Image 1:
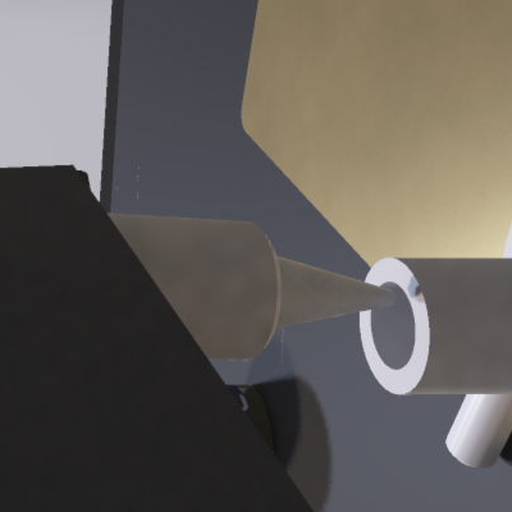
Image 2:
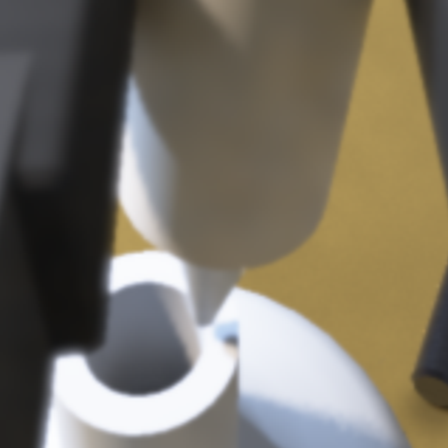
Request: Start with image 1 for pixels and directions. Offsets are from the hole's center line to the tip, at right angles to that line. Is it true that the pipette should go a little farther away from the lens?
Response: Yes
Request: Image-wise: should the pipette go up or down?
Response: Down
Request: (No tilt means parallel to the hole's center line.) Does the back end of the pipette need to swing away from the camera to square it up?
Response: Yes
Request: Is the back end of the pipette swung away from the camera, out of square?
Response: No
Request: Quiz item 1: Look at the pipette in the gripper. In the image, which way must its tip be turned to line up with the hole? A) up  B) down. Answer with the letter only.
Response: A
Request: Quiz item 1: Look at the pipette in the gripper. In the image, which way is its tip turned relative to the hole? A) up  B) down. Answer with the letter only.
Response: B
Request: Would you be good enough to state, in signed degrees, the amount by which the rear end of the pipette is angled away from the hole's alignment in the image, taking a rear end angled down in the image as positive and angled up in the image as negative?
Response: -2.6°
